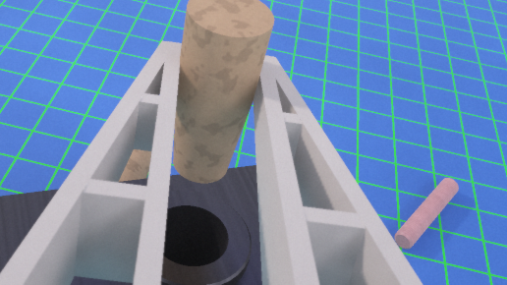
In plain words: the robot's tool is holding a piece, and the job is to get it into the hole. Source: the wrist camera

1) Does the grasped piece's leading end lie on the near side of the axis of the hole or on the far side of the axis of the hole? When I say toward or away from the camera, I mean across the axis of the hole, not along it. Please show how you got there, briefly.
Tip at (200, 163), hole at (190, 234)
Gap along the axis ≈ 9.7 mm
Pushed straight in, it lands at (192, 200)
Its miss has a component of 33.6 px to the far side
Scale that way ≈ 4.01 px/mm
Offset = 33.6 / 4.01 = 8.4 mm
So: far side
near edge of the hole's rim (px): (184, 265)
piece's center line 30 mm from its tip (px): (227, 28)
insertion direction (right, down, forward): [-0.16, 0.84, 0.52]
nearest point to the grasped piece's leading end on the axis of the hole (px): (198, 196)
